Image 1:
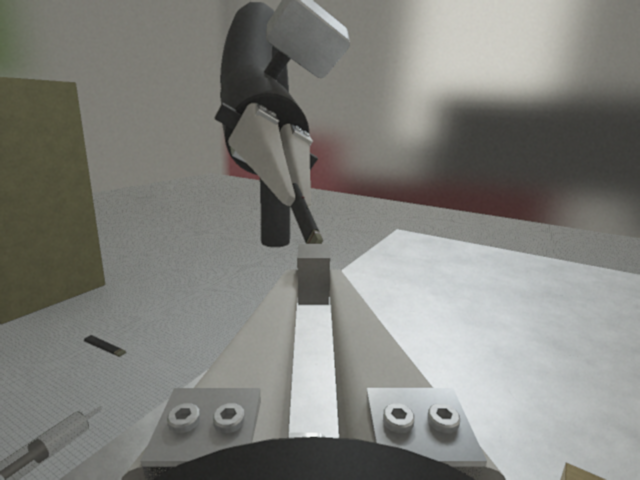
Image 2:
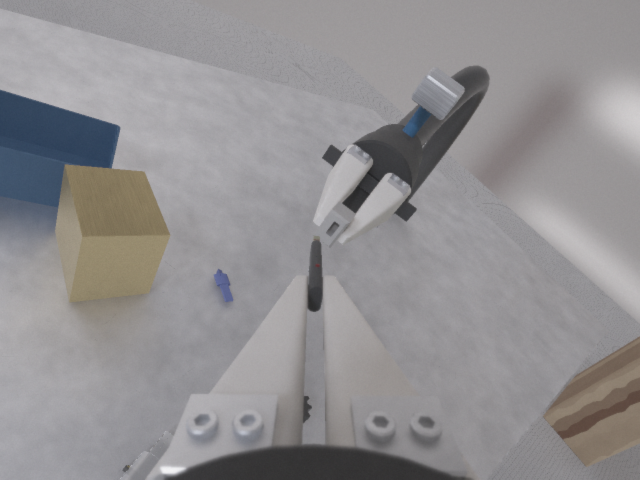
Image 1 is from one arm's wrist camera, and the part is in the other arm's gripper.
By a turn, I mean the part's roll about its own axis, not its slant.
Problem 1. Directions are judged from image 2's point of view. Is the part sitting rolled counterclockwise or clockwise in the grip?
Clockwise
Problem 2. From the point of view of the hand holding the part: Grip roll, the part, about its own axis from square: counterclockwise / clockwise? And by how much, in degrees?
Clockwise, 8°
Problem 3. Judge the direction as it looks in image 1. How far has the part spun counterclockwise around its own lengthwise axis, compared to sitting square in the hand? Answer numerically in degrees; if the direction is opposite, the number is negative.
8
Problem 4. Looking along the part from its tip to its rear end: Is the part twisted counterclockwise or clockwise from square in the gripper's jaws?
Counterclockwise
